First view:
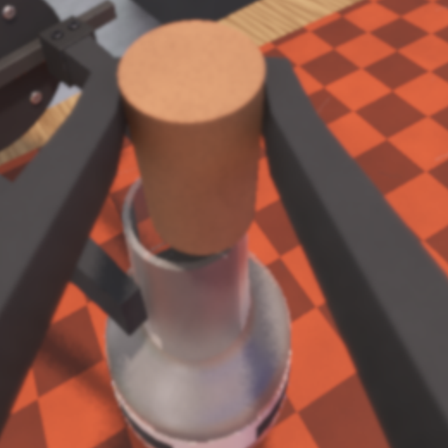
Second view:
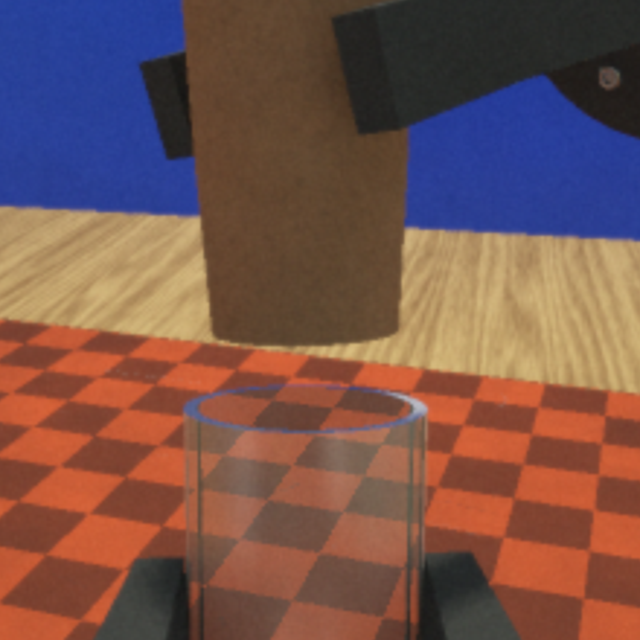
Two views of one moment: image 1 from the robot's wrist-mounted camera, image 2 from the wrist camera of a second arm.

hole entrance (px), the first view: (184, 208)
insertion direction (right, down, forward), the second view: [-0.01, 0.99, 0.15]
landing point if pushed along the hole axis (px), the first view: (204, 226)
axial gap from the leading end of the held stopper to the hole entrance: 8.6 mm
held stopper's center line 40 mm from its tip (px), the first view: (191, 72)
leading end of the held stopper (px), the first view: (202, 204)

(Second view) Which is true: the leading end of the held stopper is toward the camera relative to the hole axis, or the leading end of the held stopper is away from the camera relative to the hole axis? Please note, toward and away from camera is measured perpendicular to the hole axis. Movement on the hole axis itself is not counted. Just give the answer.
away
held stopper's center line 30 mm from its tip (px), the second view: (299, 91)

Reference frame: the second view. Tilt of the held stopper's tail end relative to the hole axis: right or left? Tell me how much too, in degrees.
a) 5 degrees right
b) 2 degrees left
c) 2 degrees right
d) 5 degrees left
b

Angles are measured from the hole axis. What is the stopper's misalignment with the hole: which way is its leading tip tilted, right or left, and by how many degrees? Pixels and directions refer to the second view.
Right, 2 degrees
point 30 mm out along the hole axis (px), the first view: (175, 124)

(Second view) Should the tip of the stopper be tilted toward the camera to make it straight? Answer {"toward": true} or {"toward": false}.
{"toward": true}

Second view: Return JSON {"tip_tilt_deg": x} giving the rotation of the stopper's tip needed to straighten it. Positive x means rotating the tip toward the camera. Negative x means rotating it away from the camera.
{"tip_tilt_deg": 2}
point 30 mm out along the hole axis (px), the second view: (306, 160)
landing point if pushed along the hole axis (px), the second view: (305, 396)
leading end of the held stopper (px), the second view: (305, 330)
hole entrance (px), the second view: (305, 406)
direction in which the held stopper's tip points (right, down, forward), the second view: [0.02, 0.98, 0.18]

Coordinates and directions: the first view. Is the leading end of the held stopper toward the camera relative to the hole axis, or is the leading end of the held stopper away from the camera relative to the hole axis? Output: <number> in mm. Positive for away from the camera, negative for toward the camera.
-5.3

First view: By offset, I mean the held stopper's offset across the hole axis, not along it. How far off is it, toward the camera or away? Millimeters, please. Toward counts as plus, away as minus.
+5.3 mm
